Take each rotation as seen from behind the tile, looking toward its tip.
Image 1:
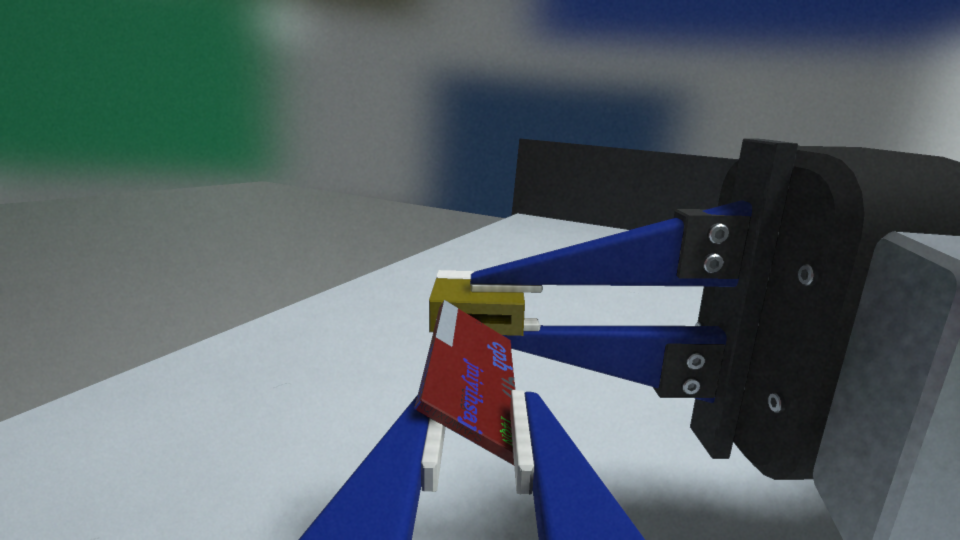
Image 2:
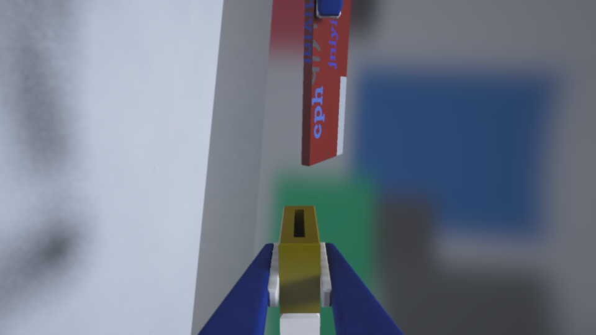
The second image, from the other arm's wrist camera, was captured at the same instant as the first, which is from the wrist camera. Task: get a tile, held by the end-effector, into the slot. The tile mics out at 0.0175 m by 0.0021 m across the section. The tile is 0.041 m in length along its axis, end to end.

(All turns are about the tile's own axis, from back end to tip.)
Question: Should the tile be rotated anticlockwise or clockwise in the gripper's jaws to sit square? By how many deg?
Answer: 32° anticlockwise
